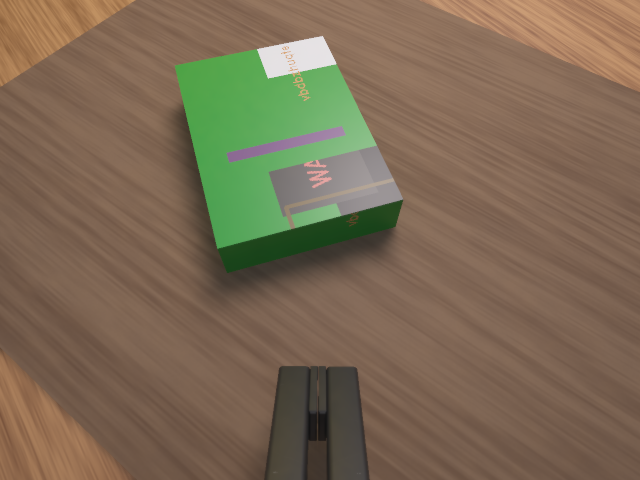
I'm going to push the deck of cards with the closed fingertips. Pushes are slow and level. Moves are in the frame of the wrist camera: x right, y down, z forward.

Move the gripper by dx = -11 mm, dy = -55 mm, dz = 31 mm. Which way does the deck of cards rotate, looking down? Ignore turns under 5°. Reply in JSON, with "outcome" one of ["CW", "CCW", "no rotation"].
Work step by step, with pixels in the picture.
The push goes from [318, 379] to [288, 204].
In the picture, it goes mostly up.
The center of mass is at [279, 142]. Projected to the push's height, it's at [278, 133].
The push's line passes through the center of mass.
Pushing up, through the center of mass, slides it with almost no turn.
Answer: {"outcome": "no rotation"}

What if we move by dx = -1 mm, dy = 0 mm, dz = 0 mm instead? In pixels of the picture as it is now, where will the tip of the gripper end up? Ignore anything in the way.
[313, 379]
